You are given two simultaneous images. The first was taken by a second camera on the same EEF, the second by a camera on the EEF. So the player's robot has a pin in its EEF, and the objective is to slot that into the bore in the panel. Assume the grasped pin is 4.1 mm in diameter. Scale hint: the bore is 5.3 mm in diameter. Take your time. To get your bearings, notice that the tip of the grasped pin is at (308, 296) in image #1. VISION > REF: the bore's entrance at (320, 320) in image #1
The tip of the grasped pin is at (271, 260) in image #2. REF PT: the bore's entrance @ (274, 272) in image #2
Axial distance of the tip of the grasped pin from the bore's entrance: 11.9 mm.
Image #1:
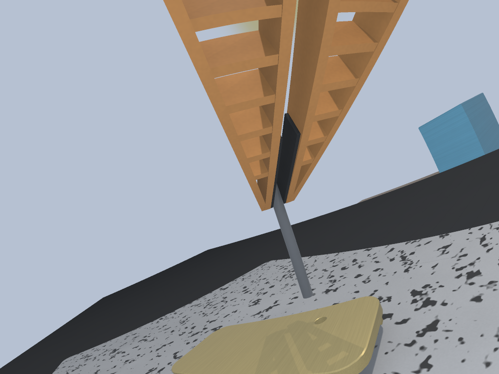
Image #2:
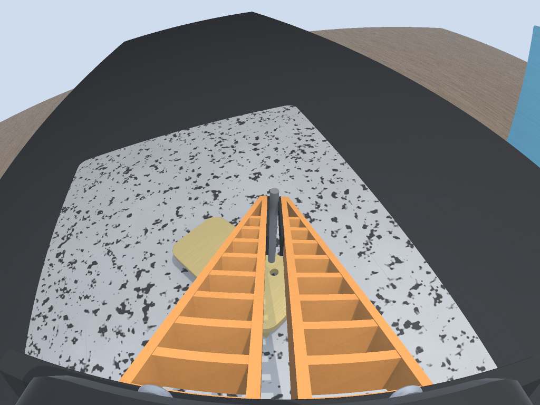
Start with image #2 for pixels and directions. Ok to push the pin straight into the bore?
Not yet. Tilt the pin's back end 7 deg left, pivoting on its bottom. Then guide it straight in.
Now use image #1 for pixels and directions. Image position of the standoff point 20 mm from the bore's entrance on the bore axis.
(300, 278)
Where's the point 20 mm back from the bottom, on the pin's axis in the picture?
(292, 248)
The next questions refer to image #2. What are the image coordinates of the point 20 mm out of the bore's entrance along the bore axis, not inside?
(270, 251)
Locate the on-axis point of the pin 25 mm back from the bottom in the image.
(272, 230)
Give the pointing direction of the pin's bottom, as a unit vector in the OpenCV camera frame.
[-0.02, 0.74, 0.67]
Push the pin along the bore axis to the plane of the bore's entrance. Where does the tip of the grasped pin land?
(273, 272)
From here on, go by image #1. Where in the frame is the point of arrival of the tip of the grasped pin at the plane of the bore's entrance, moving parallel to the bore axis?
(320, 320)
